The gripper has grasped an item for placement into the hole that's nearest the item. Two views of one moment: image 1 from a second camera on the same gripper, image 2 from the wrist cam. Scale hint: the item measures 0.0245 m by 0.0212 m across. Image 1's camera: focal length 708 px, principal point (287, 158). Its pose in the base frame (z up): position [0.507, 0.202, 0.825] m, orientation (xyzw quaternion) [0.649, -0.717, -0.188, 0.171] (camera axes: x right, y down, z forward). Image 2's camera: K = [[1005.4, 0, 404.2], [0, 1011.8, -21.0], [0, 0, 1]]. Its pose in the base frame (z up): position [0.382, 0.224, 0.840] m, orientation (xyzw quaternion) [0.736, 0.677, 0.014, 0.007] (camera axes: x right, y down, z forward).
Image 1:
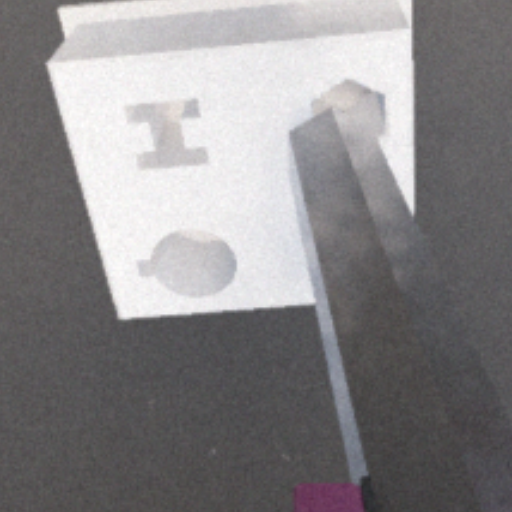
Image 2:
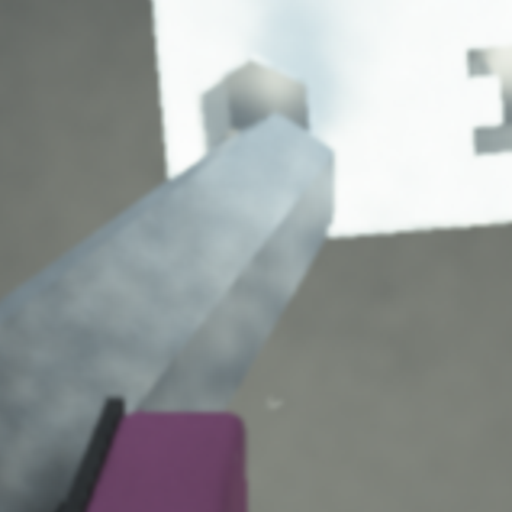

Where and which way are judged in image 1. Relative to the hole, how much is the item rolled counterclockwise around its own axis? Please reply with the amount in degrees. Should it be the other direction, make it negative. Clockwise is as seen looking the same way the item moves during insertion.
-6
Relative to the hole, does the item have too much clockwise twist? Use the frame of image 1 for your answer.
Yes.
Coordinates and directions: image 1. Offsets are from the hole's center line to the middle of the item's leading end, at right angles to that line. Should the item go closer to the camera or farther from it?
Farther
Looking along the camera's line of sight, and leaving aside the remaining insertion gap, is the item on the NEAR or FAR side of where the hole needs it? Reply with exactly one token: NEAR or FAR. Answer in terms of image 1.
NEAR
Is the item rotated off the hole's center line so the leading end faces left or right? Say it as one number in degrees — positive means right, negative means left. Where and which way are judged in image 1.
-6
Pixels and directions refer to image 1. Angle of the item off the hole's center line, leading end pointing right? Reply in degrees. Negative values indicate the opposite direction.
-6
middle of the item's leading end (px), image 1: (329, 150)
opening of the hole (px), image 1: (349, 119)
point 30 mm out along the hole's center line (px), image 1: (358, 171)
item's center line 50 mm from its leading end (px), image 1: (369, 273)
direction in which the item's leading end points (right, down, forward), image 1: [-0.10, -0.48, 0.87]
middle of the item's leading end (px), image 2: (275, 183)
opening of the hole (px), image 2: (255, 120)
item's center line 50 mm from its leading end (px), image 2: (186, 279)
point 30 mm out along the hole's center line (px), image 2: (231, 150)
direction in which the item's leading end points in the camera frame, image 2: [0.09, -0.04, 1.00]
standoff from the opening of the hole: 29.5 mm
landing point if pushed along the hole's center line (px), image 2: (292, 149)
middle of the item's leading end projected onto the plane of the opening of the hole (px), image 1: (324, 101)
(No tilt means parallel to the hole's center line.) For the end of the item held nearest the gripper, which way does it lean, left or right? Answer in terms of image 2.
left
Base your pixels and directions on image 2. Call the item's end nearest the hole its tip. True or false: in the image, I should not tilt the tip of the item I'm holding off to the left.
False
